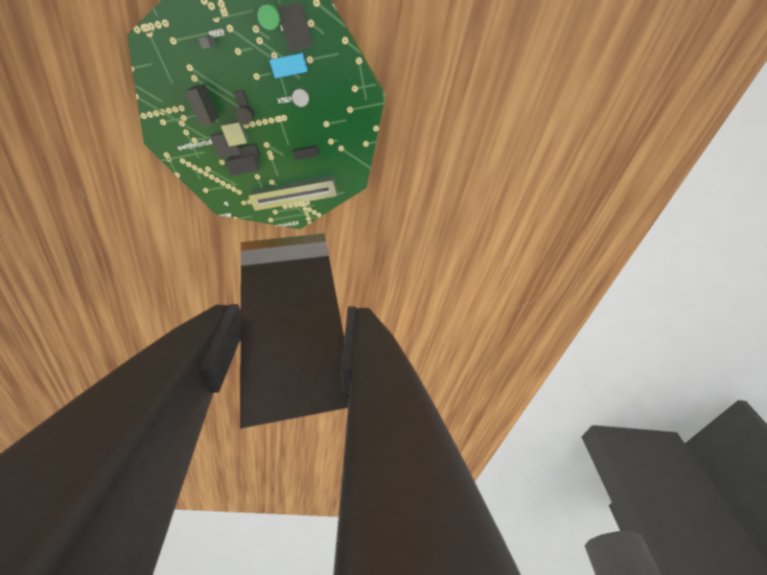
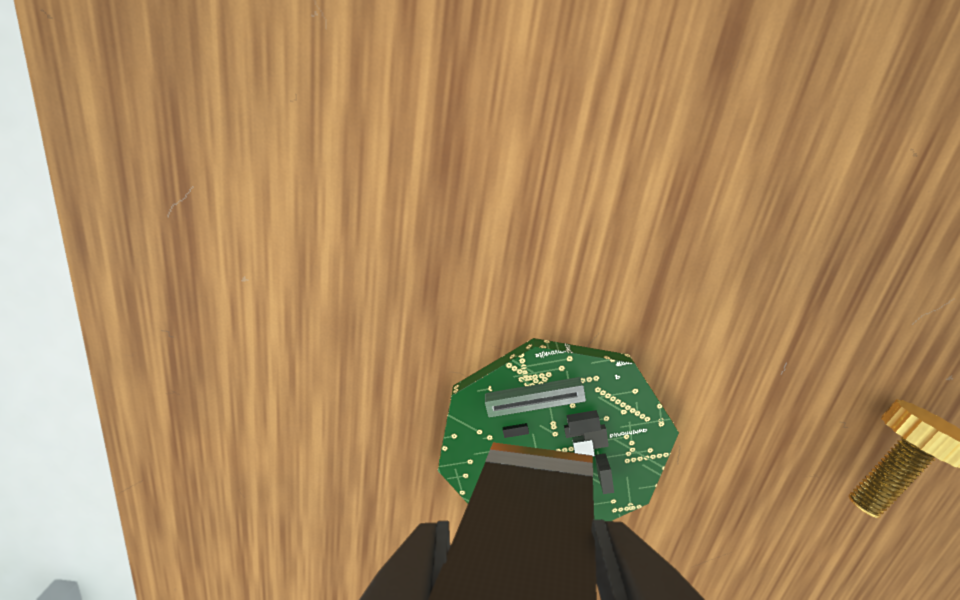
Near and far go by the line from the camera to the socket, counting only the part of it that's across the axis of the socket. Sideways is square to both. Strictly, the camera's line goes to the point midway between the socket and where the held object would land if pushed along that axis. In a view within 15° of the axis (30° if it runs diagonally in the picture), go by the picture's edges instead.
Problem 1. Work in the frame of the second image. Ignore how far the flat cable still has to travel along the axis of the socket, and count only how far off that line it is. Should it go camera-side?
No.
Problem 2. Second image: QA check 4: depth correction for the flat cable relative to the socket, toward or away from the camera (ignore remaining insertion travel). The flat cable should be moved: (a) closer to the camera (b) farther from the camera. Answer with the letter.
b
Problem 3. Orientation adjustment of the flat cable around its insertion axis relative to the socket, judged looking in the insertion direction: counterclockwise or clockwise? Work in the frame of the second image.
counterclockwise
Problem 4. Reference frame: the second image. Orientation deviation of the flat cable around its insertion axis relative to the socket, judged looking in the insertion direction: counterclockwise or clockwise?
clockwise
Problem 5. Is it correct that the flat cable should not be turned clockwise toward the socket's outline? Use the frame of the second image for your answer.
Yes
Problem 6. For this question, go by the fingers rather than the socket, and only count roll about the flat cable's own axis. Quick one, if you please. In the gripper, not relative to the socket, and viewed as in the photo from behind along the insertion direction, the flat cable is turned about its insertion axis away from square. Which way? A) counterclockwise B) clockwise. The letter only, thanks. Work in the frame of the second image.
B
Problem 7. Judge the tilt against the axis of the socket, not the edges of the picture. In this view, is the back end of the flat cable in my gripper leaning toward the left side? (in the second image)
Yes
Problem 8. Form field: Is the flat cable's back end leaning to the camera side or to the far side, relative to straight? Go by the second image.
The back end leans 14° to the camera side.
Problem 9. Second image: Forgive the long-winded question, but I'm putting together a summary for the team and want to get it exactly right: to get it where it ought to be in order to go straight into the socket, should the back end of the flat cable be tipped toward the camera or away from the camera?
Away
